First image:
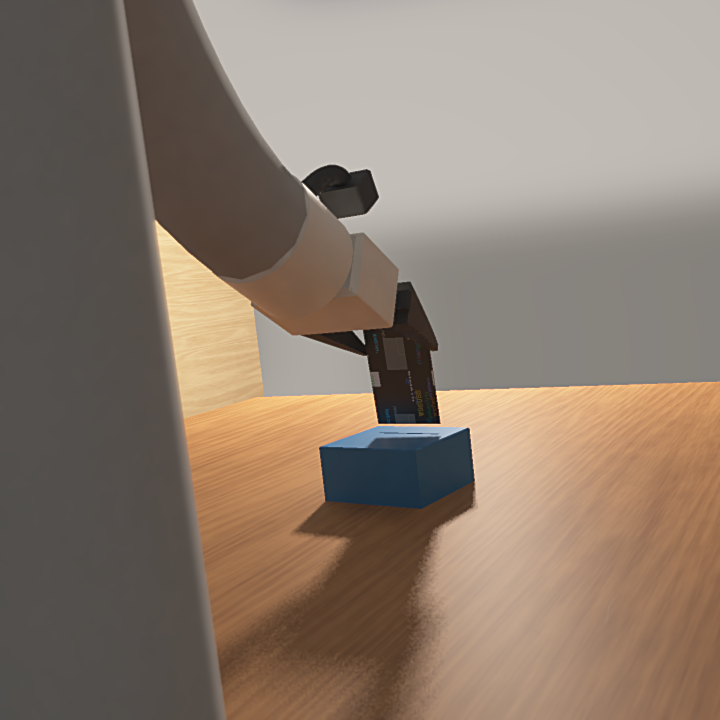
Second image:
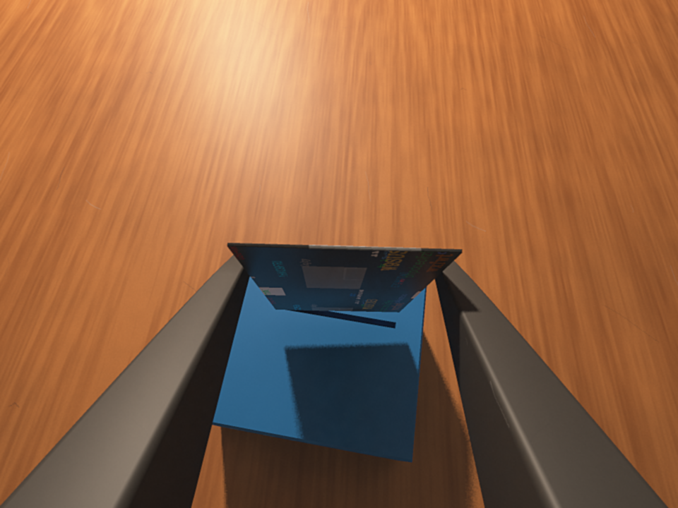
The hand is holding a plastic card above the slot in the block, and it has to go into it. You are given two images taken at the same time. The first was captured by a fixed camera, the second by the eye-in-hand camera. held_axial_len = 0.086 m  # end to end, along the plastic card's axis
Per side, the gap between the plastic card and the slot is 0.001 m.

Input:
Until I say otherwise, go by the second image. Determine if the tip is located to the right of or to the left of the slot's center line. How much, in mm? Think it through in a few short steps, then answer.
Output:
Tip at [337, 310], slot at [334, 315]
Gap along the axis ≈ 7.7 mm
Pushed straight in, it lands at [337, 315]
Its miss has a component of 3.2 px to the right
Scale that way ≈ 2.2 px/mm
Offset = 3.2 / 2.2 = 1.5 mm
So: 1.5 mm right
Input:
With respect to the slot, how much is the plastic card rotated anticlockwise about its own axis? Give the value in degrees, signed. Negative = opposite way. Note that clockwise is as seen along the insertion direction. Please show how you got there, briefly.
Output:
Across its tip, its midline runs from [278, 308] to [396, 311]
Matched to the slot, that would run from [280, 299] to [395, 320]
So it's rolled about 9° anticlockwise
So: 9
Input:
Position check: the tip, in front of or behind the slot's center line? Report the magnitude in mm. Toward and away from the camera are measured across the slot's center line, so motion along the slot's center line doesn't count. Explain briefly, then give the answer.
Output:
The second image: tip at [337, 310], slot at [334, 315]
The first image: tip at [408, 423], slot at [408, 433]
Let g be the gap along the axis, d the offset away from the second image's camera, and s the offset to the right in the second image
s ≈ 1.5 mm
In the second image it looks 2.1 mm out along the axis: 0.31 g + 0.95 d - 0.01 s = 2.1
In the first image it looks 7.5 mm out along the axis: 0.98 g + 0.17 d - 0.07 s = 7.5
Solving: g = 7.8 mm, d = -0.3 mm
So: 0.3 mm in front
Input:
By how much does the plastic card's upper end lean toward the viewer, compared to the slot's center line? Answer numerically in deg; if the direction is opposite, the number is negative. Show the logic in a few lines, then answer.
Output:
If it were straight, the plastic card would be seen about 19° from end-on
It's seen about 10° from end-on
Its upper end leans 19 - 10 = 9° toward the viewer, so its tip points away from the viewer
So: 9
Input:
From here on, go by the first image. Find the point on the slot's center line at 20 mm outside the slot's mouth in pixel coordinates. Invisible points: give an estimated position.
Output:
[405, 408]
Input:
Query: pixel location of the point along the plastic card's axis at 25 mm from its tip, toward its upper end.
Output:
[404, 393]
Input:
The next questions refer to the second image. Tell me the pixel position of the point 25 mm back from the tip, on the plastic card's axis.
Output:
[339, 299]
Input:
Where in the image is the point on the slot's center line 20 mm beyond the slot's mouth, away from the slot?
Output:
[334, 299]
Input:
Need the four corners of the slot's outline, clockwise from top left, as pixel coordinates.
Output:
[275, 301], [396, 322], [395, 328], [273, 307]
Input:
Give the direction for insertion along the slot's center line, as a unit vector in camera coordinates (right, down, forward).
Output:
[-0.02, 0.45, 0.89]
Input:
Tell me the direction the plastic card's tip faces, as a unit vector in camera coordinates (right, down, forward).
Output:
[-0.04, 0.30, 0.95]
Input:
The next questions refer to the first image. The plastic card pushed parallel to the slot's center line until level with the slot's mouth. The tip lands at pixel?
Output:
[409, 433]
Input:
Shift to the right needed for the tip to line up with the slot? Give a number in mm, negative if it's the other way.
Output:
-1.2
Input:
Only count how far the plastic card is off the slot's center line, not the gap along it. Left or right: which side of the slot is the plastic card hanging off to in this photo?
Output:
right
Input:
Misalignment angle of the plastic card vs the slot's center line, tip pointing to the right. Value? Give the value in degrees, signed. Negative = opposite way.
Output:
3
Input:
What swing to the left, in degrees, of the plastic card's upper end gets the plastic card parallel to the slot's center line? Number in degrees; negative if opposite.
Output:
-3
